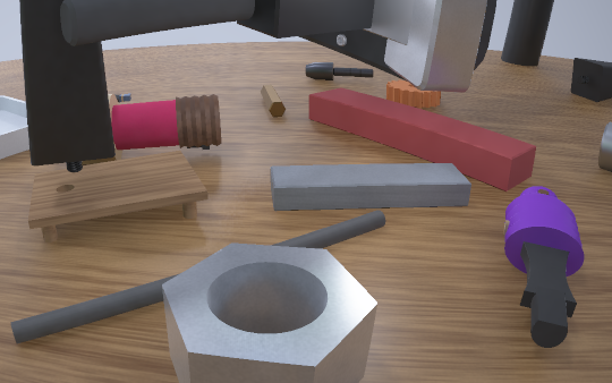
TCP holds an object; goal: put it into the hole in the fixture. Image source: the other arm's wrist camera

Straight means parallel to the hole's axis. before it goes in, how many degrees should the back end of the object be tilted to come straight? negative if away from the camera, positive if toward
-10°
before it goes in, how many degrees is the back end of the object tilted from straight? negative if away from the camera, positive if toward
+10°
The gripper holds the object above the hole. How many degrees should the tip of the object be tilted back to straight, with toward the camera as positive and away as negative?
+10°
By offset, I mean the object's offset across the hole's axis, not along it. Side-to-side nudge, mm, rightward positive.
-4.8 mm
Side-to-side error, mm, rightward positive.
4.8 mm
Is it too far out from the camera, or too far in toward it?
Too far out from the camera, 1.9 mm.
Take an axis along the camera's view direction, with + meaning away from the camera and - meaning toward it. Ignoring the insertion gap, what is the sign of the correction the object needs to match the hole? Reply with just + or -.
-
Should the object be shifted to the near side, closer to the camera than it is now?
Yes
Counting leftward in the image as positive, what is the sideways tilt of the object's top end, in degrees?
-3°
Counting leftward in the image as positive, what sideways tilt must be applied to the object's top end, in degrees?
3°
